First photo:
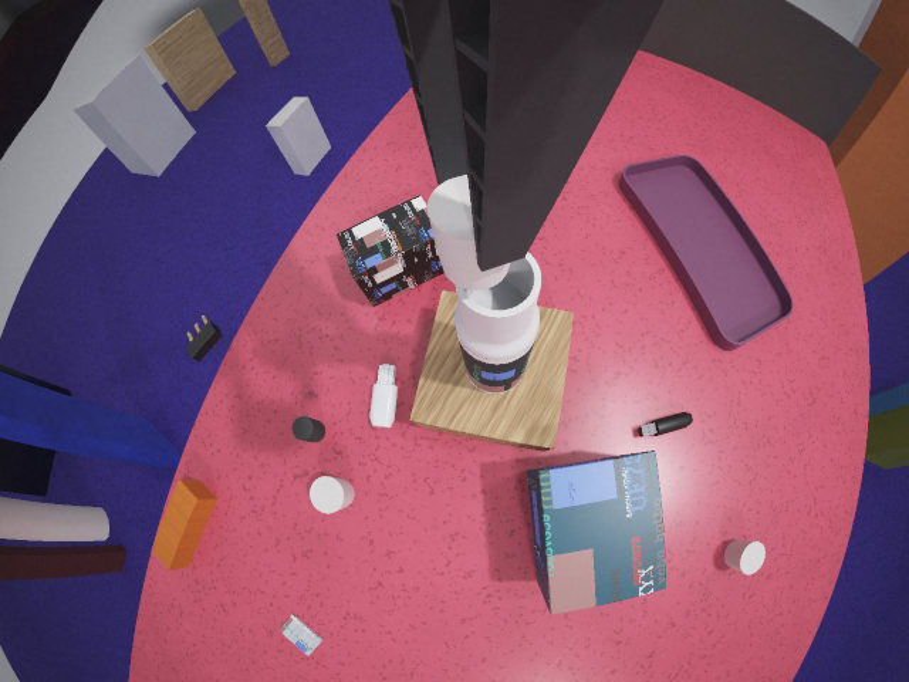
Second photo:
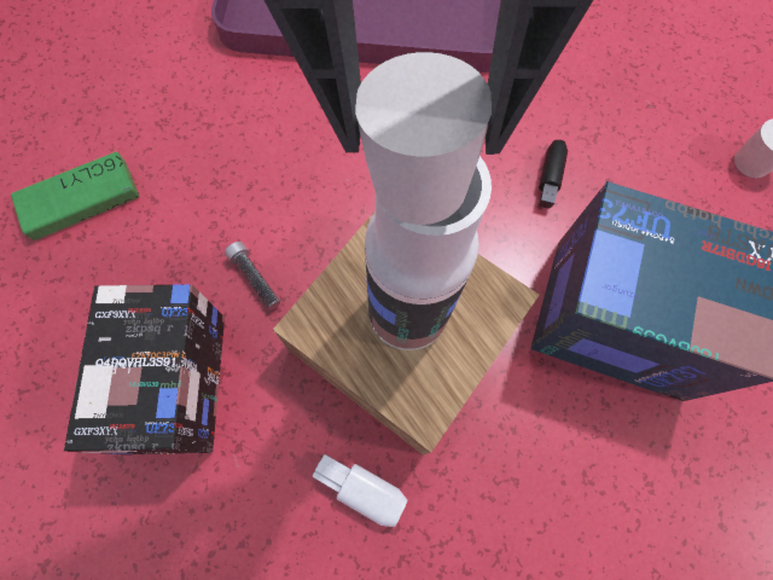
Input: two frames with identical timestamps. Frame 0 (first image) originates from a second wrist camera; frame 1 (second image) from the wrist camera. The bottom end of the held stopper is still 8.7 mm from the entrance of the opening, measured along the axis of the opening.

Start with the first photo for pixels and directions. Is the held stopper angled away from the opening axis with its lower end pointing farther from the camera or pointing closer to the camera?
Closer

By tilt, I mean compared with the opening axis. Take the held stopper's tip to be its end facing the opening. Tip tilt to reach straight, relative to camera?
5° away from the camera.

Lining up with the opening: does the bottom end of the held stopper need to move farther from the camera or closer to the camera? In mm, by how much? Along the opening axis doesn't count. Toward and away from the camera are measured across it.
Closer, 1 mm

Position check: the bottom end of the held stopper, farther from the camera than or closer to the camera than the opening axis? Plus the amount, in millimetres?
Farther, 1 mm
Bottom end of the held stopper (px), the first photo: [475, 262]
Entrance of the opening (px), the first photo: [498, 277]
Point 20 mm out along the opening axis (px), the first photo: [498, 244]
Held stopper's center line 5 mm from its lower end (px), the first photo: [475, 252]
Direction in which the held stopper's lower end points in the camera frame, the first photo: [0.05, 0.41, 0.91]
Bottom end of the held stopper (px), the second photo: [420, 185]
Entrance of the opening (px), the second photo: [433, 182]
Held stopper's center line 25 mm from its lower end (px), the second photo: [423, 107]
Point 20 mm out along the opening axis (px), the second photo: [442, 134]
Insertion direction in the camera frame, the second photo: [-0.02, 0.34, 0.94]
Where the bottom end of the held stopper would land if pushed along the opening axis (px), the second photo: [418, 203]
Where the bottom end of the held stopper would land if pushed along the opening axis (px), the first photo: [476, 275]

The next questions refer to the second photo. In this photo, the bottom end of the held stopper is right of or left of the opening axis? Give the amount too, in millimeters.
Left, 3 mm

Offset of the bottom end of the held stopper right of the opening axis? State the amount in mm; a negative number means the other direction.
-3

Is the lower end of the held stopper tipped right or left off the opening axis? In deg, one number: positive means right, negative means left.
+4

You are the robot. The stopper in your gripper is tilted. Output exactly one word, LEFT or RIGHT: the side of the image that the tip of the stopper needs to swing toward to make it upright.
LEFT
